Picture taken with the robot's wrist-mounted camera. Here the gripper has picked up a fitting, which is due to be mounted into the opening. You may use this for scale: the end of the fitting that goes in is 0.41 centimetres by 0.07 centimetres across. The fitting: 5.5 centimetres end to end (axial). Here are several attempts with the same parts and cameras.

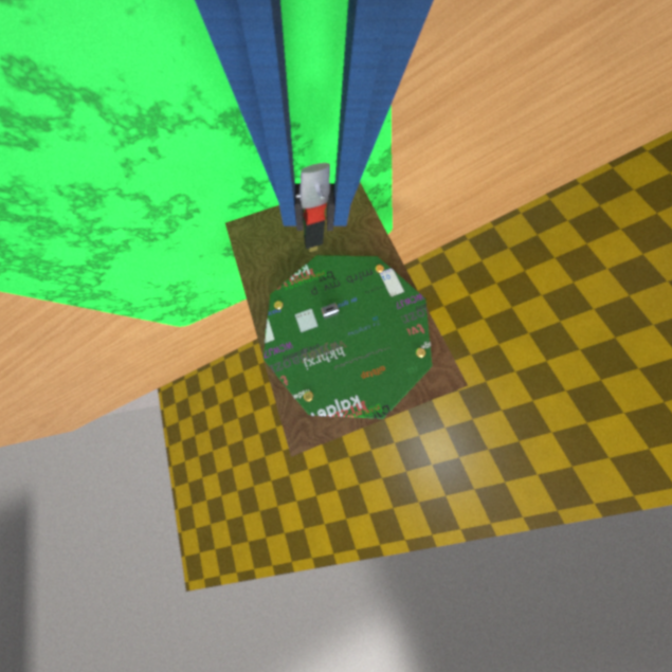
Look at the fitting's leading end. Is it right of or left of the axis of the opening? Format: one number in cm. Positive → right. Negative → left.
-0.56
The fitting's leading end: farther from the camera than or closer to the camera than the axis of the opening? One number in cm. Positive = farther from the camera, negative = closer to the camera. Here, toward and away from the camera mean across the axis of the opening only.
2.21
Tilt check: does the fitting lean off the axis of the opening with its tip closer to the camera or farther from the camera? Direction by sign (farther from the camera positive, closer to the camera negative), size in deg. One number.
1.9
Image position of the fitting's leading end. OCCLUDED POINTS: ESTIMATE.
x=313, y=250
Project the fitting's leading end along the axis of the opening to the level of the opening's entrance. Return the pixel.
x=316, y=272

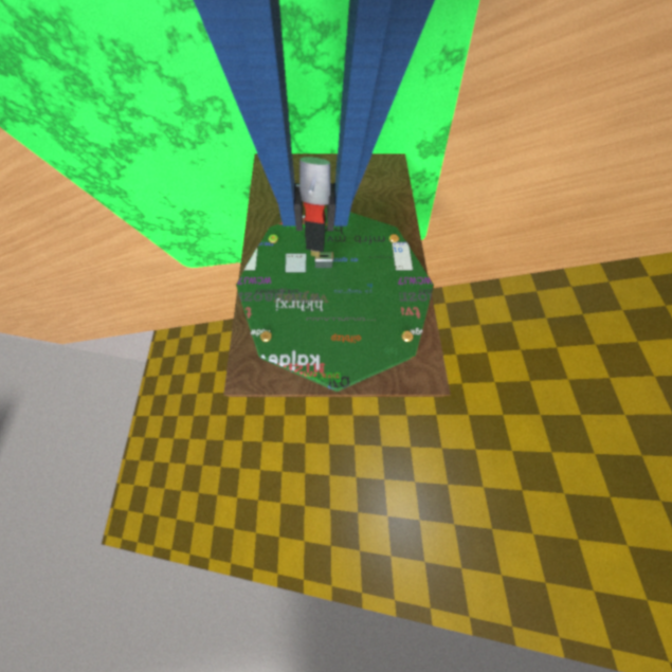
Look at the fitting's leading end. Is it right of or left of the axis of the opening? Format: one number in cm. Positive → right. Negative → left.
-0.42
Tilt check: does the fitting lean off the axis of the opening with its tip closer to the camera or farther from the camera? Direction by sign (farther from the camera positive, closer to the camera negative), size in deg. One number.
0.0
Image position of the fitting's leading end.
x=315, y=255
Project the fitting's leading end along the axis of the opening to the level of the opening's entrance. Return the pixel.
x=315, y=255

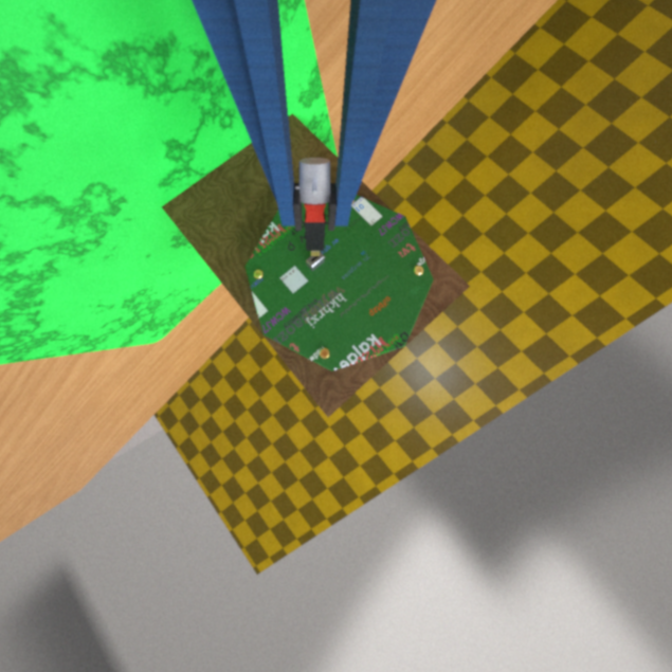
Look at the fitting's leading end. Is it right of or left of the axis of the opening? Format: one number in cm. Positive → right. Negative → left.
0.02
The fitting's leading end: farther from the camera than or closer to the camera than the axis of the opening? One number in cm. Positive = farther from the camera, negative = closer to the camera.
0.01
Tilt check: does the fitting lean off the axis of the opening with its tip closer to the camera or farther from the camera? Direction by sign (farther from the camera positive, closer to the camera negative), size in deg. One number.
-10.9
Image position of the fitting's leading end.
x=315, y=255
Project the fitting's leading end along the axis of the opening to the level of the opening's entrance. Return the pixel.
x=315, y=258
